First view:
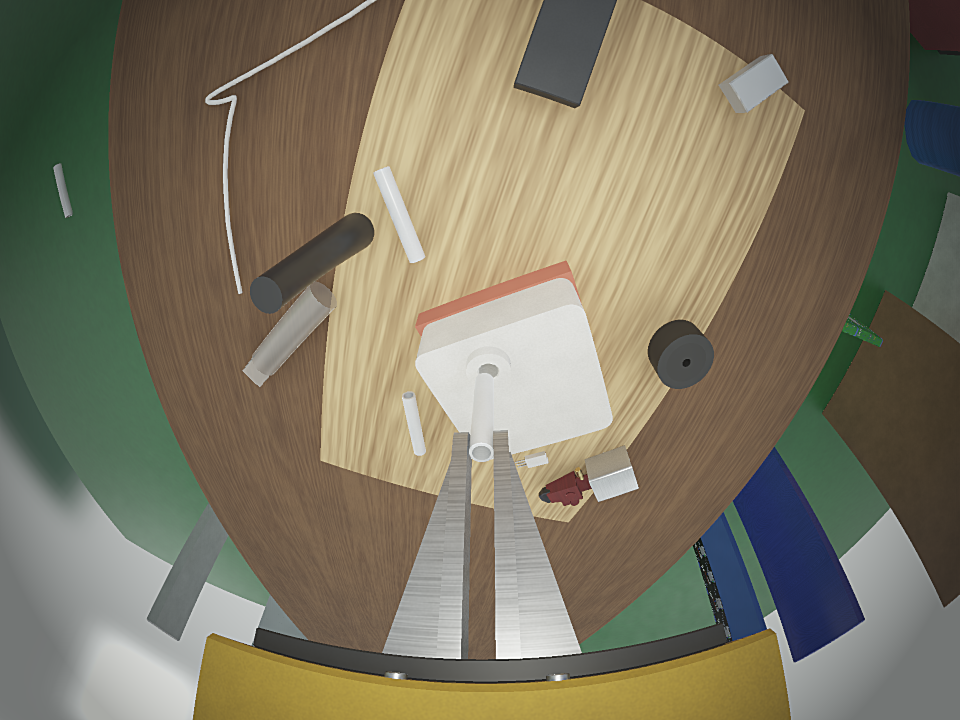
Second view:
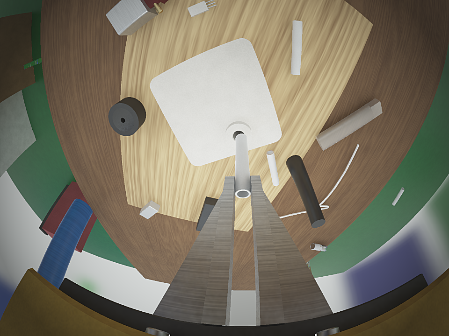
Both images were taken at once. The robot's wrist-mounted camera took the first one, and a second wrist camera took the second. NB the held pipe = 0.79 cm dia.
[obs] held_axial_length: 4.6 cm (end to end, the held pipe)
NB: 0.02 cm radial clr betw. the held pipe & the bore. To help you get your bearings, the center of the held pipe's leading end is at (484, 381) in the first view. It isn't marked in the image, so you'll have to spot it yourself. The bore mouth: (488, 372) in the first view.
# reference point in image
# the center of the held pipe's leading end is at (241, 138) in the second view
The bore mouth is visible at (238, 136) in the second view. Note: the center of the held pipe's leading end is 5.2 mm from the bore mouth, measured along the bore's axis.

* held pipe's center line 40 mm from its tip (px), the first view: (482, 440)
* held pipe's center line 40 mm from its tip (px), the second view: (242, 184)
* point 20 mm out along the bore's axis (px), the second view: (238, 149)
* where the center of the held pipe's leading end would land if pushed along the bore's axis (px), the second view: (241, 135)
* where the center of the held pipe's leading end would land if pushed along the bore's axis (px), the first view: (484, 373)
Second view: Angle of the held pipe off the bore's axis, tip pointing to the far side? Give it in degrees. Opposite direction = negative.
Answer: -12
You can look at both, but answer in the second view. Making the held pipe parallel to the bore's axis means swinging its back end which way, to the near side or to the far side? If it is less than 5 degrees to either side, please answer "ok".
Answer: near side
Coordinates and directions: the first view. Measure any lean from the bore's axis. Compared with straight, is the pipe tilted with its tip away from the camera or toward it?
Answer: It's tilted with its tip away from the camera.
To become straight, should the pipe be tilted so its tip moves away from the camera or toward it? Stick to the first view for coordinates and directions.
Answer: It should be tilted so its tip moves toward the camera.
